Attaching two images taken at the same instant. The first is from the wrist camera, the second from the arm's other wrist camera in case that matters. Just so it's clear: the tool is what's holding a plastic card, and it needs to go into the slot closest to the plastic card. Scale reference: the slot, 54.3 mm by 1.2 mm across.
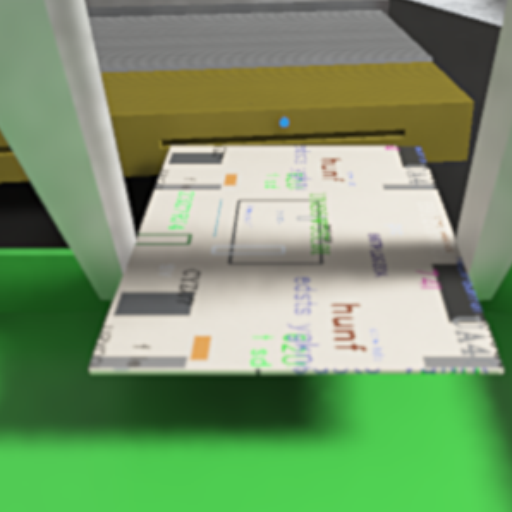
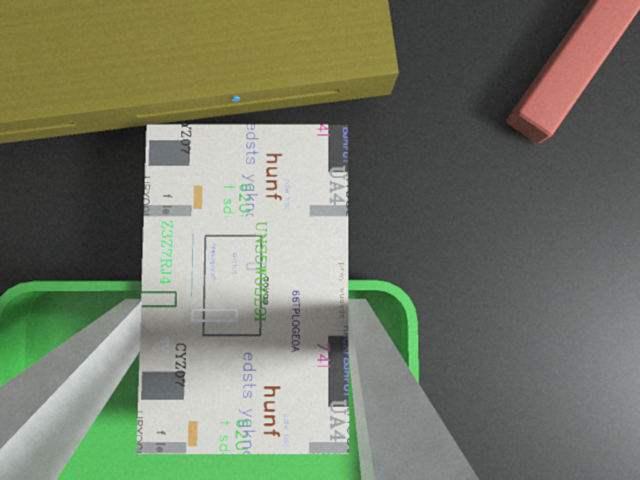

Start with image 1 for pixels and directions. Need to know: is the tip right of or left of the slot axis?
Right
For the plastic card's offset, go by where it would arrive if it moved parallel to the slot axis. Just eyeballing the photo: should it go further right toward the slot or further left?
It should go further left.
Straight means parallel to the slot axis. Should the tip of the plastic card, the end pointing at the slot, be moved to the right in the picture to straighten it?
No
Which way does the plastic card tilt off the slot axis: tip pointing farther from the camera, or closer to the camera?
Farther
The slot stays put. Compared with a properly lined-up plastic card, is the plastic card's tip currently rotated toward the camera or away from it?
The tip is rotated 2.5° away from the camera.
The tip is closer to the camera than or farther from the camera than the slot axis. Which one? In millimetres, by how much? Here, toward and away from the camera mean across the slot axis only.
Farther, 1 mm
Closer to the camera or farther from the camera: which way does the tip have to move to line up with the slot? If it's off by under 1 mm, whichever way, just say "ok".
ok
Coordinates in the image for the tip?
(295, 147)
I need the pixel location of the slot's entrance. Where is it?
(284, 138)
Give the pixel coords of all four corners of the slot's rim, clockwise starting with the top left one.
(166, 141), (398, 131), (398, 136), (166, 146)
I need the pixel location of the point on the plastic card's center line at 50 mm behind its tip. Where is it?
(295, 249)
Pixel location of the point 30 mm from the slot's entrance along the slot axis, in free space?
(302, 189)
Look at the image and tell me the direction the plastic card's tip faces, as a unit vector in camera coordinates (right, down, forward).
[0.00, -0.54, 0.84]
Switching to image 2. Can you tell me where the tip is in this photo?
(247, 124)
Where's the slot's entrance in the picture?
(238, 103)
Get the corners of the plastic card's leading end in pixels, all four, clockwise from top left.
(152, 124), (342, 124), (341, 125), (153, 125)
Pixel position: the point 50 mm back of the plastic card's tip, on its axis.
(244, 311)
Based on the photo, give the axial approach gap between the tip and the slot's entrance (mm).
6 mm
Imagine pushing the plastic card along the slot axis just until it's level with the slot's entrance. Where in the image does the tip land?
(244, 102)
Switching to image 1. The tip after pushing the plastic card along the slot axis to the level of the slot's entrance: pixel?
(292, 138)
